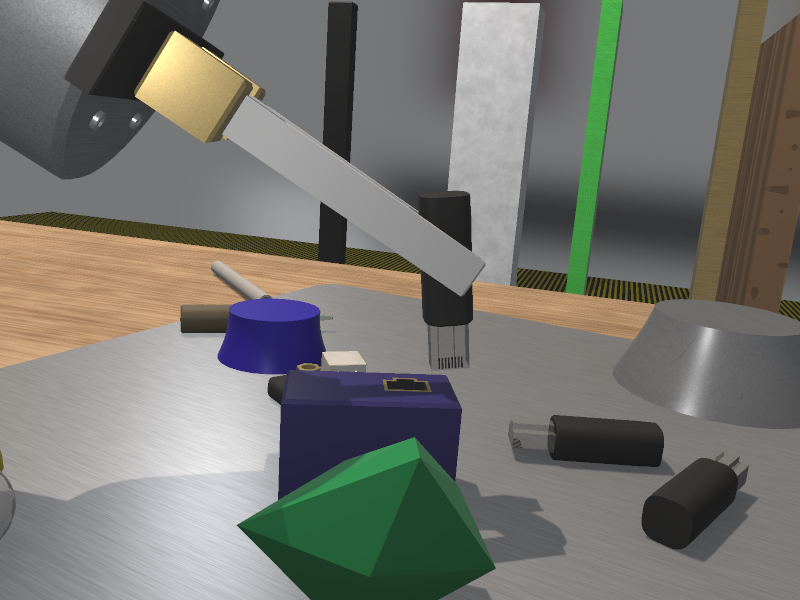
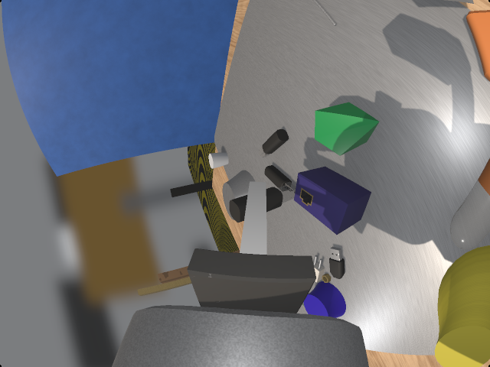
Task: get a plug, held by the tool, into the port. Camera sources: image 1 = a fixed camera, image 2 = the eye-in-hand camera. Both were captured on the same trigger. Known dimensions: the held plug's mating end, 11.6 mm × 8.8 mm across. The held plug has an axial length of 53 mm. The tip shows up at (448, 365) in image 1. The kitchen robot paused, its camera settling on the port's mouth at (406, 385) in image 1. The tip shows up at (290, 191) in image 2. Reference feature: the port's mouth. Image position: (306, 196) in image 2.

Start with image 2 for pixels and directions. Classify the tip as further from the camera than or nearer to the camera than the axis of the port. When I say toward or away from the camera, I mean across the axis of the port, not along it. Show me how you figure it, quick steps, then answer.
Image 2: tip at (290, 191), port at (306, 196)
Image 1: tip at (448, 365), port at (406, 385)
Let g be the gap along the axis, d the offset away from image 2's camera, and s the offset downward in image 2
s ≈ -7.9 mm
In image 2 it looks 11.4 mm out along the axis: 0.77 g + 0.64 d + 0.02 s = 11.4
In image 1 it looks 12.5 mm across the axis (right is positive): 0.68 d - 0.73 s = 12.5
Solving: g = 6.8 mm, d = 9.9 mm
Answer: further
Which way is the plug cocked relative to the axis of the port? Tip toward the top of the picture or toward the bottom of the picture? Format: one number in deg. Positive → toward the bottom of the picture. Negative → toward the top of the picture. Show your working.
Tip at (290, 191)
50 mm back along its center line: (238, 210)
If it were straight, that would be at (234, 207)
The difference has a component of 3.8 px toward the bottom of the picture
At about 1.44 px/mm, that's 3.8 / 1.44 = 2.6 mm
Its rear end leans asin(2.6 / 50) = 3° that way, so its tip points toward the top of the picture
Answer: -3
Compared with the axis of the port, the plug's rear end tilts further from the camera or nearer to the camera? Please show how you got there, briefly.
Tip at (290, 191)
50 mm back along its center line: (238, 210)
If it were straight, that would be at (234, 207)
The difference has a component of 2.5 px nearer to the camera
At about 0.46 px/mm, that's 2.5 / 0.46 = 5.4 mm
Its rear end leans asin(5.4 / 50) = 6° that way, so its tip points further from the camera
Answer: nearer
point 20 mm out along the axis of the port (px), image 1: (411, 323)
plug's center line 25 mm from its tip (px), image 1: (446, 287)
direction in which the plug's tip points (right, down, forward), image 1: [0.05, 0.96, 0.27]
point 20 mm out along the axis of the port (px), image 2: (286, 203)
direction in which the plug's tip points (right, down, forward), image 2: [0.84, -0.23, 0.50]
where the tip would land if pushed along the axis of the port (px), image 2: (296, 189)
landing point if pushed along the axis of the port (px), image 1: (447, 386)
